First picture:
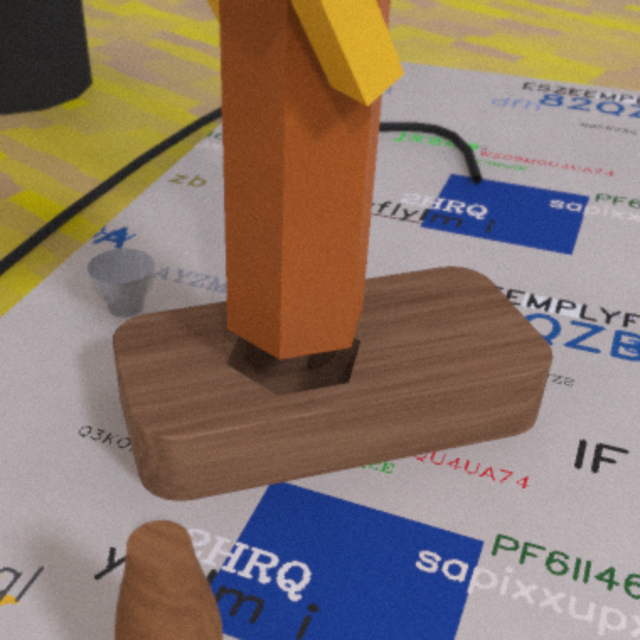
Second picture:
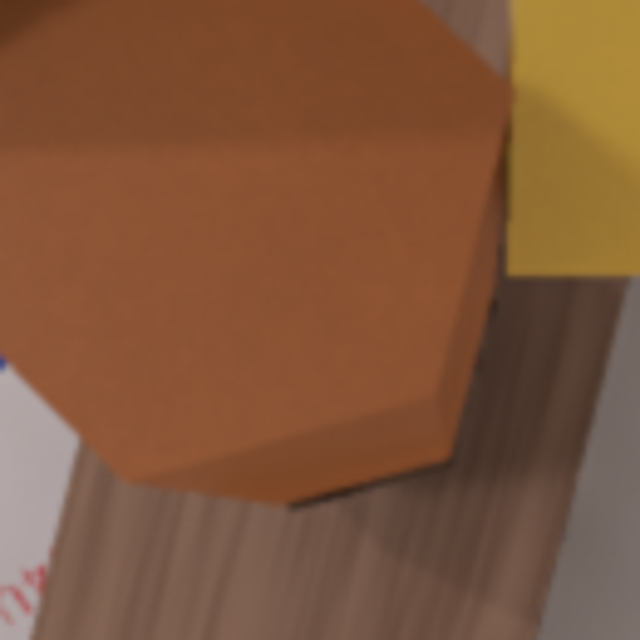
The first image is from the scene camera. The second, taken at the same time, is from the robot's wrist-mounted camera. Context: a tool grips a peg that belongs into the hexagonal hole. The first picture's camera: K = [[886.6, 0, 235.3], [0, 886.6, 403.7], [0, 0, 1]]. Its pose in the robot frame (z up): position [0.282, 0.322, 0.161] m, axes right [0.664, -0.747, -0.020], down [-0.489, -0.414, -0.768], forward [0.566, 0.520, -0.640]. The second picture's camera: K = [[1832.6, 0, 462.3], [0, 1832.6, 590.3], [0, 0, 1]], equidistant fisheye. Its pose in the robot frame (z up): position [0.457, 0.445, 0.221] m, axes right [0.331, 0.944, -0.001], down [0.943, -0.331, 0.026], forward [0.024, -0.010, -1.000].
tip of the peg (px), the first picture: (296, 318)
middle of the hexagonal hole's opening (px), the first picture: (294, 352)
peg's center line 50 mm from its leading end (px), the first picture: (302, 129)
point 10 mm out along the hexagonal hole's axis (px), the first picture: (295, 321)
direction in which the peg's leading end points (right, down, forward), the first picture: [0.02, 0.77, 0.64]
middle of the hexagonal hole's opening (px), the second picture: (333, 346)
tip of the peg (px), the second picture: (324, 336)
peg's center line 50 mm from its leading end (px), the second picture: (273, 266)
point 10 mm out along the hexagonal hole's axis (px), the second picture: (327, 336)
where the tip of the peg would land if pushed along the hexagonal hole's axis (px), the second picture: (331, 347)
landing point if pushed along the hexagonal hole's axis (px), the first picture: (295, 352)

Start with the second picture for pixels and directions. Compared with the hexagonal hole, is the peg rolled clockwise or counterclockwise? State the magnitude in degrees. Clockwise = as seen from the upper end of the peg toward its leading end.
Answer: 0 degrees
